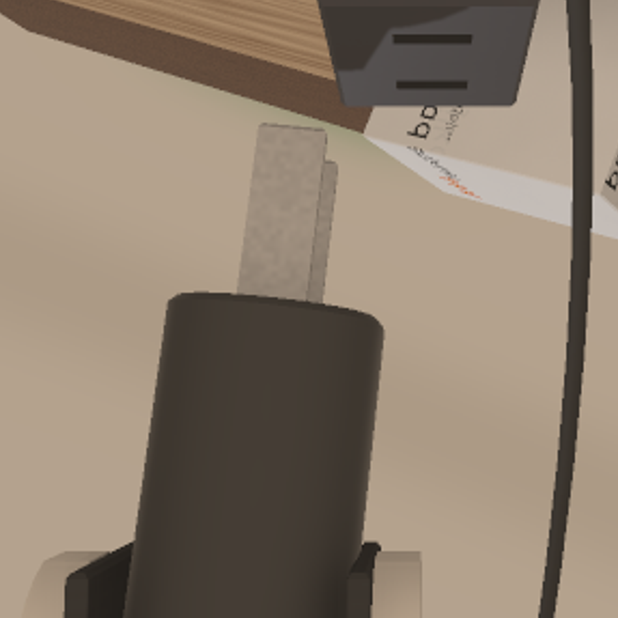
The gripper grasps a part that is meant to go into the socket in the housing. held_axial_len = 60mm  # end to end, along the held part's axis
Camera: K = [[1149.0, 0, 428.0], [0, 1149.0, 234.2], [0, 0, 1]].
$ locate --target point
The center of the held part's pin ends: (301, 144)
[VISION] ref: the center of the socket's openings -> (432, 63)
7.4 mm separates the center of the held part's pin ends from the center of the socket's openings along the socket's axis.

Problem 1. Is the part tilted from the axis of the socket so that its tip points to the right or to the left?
Right
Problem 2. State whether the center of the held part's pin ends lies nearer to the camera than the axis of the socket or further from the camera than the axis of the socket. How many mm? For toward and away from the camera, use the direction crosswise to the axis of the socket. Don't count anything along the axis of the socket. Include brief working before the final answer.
Tip at (301, 144), socket at (432, 63)
Gap along the axis ≈ 7.4 mm
Pushed straight in, it lands at (302, 72)
Its miss has a component of 11.3 px further from the camera
Scale that way ≈ 3.48 px/mm
Offset = 11.3 / 3.48 = 3.2 mm
So: 3.2 mm further
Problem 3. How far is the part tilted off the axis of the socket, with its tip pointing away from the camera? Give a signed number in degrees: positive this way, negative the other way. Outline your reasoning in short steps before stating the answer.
If it were straight, the part would be seen about 74° from end-on
It's seen about 76° from end-on
Its rear end leans 76 - 74 = 2° further from the camera, so its tip points nearer to the camera
So: -2
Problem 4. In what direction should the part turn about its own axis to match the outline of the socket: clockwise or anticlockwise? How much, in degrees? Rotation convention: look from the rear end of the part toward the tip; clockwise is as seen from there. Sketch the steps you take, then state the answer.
Across its tip, its midline runs from (269, 141) to (333, 147)
Matched to the socket, that would run from (269, 141) to (333, 147)
So it's rolled about 0°
So: 0°
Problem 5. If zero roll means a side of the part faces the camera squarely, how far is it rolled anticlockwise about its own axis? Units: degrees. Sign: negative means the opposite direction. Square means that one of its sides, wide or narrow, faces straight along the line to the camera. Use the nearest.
8
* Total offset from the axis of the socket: 13.1 mm
